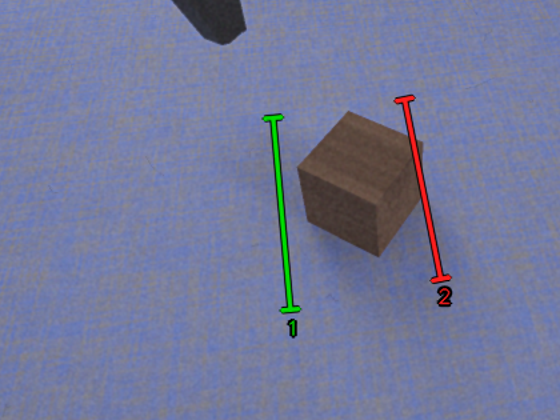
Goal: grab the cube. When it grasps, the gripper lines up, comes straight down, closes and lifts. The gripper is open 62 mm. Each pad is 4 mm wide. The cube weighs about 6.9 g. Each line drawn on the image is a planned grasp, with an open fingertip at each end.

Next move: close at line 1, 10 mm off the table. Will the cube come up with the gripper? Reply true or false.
false
